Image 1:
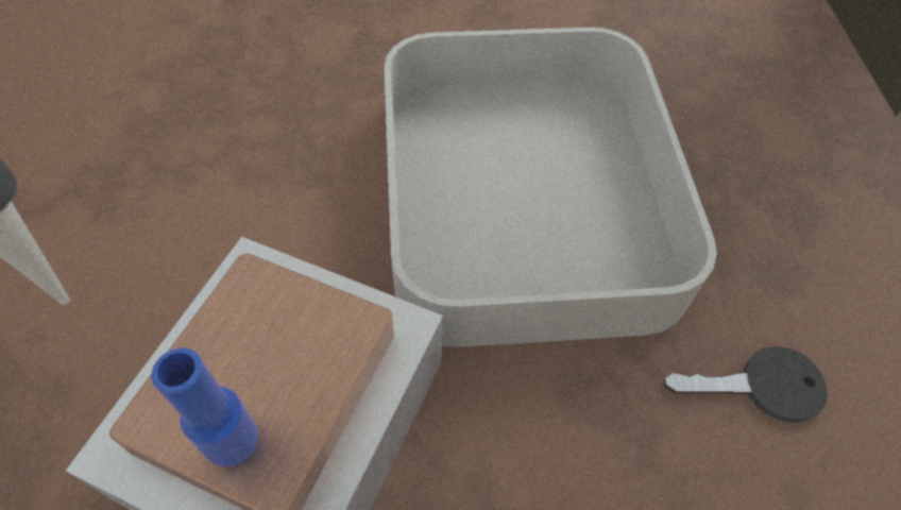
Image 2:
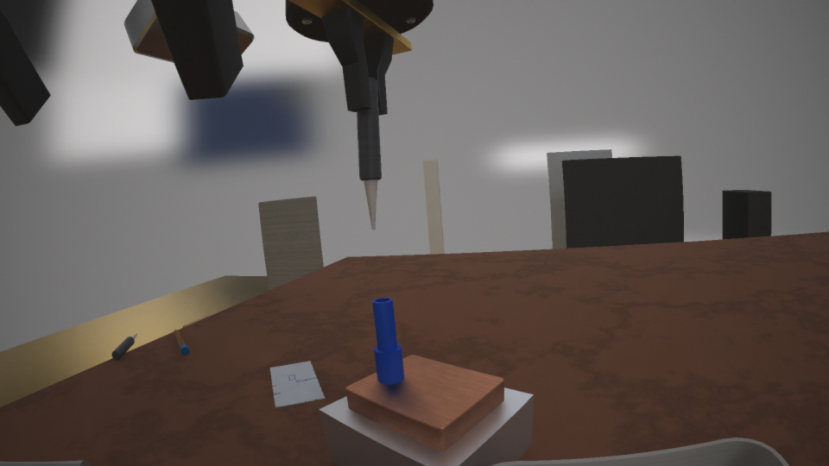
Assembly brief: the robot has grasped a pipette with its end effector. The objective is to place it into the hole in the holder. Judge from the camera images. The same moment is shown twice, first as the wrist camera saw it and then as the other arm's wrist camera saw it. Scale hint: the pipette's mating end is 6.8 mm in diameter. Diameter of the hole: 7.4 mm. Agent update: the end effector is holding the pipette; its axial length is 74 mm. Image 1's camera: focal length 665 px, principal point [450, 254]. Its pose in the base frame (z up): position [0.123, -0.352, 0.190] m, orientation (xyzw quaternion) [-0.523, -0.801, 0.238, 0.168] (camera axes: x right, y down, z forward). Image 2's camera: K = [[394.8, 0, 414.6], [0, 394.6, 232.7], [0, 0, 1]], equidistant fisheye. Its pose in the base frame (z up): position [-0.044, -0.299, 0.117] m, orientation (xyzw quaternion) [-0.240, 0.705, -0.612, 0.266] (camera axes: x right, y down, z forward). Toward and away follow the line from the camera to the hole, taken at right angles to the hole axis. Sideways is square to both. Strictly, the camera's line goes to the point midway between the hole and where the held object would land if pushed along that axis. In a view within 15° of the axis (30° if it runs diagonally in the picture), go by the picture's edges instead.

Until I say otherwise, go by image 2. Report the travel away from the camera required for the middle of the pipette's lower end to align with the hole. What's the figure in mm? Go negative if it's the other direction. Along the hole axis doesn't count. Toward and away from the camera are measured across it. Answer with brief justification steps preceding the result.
Image 2: bottom at [373, 229], hole at [382, 300]
Image 1: bottom at [65, 300], hole at [176, 369]
Let g be the gap along the axis, d the offset away from image 2's camera, and s the offset to the right in image 2
s ≈ -0.9 mm
In image 2 it looks 34.1 mm out along the axis: 0.96 g + 0.27 d = 34.1
In image 1 it looks -6.5 mm across the axis (right is positive): -0.95 d + 0.32 s = -6.5
Solving: g = 33.7 mm, d = 6.5 mm
Answer: -6.5
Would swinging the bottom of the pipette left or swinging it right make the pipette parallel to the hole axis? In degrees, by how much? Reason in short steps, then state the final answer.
Bottom at [373, 229]
50 mm back along its center line: [368, 127]
If it were straight, that would be at [365, 127]
The difference has a component of 3.2 px right
At about 2.07 px/mm, that's 3.2 / 2.07 = 1.5 mm
Its tail end leans asin(1.5 / 50) = 2° that way, so its bottom points left
Answer: Right, 2°
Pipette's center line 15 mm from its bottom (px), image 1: [13, 243]
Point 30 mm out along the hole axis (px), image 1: [116, 292]
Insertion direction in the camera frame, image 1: [-0.02, 0.56, 0.83]
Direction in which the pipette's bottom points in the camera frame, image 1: [0.00, 0.58, 0.82]
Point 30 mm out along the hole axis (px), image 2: [376, 238]
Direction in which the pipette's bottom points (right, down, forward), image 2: [0.05, 0.99, 0.10]
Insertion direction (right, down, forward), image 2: [0.08, 0.99, 0.11]
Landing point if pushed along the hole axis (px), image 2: [380, 296]
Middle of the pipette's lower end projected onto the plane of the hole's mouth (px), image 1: [143, 386]
